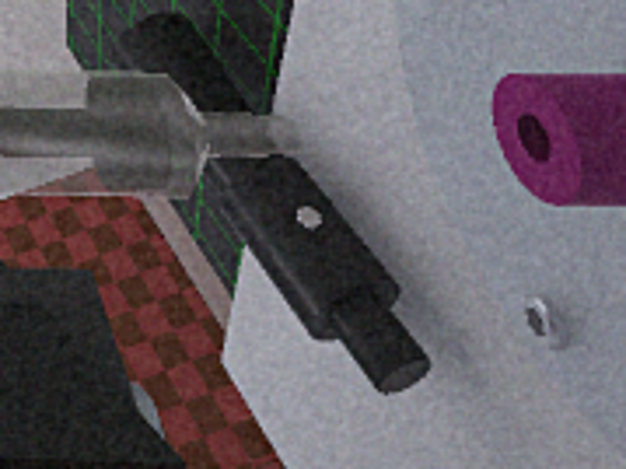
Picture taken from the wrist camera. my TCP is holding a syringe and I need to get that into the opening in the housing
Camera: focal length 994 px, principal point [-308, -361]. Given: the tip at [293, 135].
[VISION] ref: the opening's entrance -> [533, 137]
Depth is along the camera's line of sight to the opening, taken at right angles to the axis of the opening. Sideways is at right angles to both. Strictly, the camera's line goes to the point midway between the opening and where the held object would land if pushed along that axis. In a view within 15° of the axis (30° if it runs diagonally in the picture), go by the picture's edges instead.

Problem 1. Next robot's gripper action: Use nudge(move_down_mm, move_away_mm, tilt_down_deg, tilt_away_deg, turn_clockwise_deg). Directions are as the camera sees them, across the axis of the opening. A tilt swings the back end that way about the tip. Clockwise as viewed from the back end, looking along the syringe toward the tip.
nudge(0.0, 0.0, 0, 0, 0)

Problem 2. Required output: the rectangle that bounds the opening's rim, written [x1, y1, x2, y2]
[517, 113, 551, 163]

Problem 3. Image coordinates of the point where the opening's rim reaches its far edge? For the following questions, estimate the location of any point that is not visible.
[519, 137]

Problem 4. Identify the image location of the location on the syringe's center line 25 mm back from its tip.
[72, 132]

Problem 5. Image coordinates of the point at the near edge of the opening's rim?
[548, 138]

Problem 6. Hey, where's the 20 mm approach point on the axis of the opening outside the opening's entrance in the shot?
[348, 135]

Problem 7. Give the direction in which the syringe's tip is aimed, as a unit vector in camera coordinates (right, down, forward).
[1.00, -0.03, -0.09]

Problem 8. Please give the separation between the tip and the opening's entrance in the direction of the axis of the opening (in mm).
26.1 mm

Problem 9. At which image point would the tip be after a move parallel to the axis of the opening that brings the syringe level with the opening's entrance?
[533, 137]
